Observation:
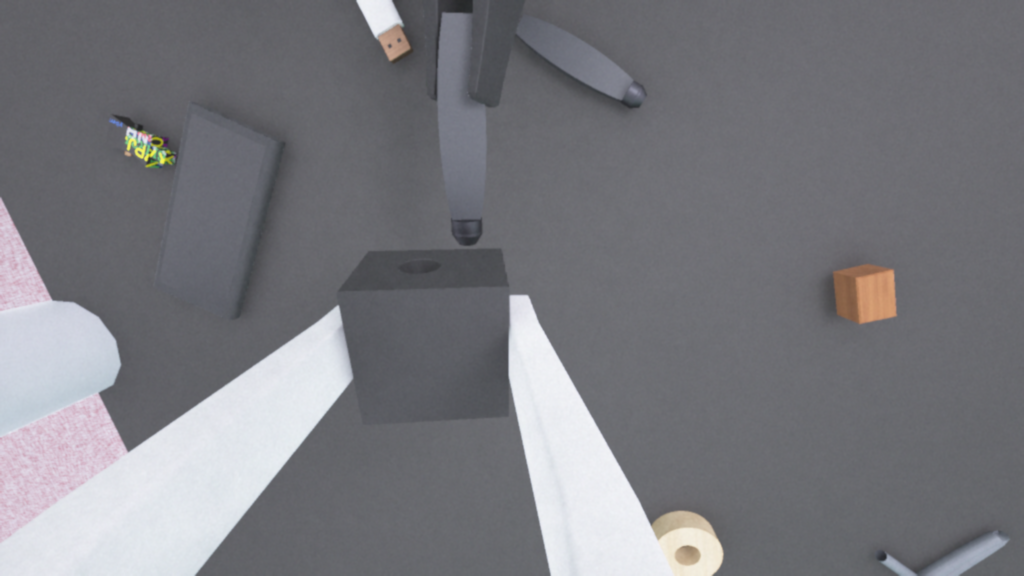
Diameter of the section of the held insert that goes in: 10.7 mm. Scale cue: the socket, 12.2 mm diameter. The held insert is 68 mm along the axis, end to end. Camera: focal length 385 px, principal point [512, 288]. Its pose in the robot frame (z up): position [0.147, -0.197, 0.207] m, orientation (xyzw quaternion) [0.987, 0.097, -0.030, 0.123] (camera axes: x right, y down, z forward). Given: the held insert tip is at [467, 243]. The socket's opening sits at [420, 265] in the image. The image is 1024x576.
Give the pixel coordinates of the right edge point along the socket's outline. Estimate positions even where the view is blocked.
[440, 264]

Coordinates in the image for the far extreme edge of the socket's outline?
[420, 258]

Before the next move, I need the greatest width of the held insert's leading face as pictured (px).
18 px

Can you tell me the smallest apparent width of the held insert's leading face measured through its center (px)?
5 px

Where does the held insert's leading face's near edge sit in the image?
[468, 245]

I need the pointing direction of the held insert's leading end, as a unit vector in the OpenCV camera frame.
[-0.01, 0.91, 0.41]

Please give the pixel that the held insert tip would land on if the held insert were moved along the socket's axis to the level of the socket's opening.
[467, 243]

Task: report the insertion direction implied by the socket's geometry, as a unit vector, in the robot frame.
[0.16, -0.97, -0.18]

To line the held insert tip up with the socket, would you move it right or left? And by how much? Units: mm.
left, 16 mm

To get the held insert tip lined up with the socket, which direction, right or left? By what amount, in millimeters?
left, 16 mm

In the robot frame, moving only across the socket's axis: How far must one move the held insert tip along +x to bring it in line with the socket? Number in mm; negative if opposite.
-9

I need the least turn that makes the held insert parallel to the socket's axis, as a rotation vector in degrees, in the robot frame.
[0, 0, 0]

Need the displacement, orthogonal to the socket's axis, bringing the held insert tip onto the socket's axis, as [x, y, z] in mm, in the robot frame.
[-9.4, -5.8, 22.7]

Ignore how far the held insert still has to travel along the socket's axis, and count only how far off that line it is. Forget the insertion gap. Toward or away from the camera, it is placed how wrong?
Too far away from the camera

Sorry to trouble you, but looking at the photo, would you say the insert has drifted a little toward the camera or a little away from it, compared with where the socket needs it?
away

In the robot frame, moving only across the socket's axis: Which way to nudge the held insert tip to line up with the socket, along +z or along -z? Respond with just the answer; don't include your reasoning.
+z
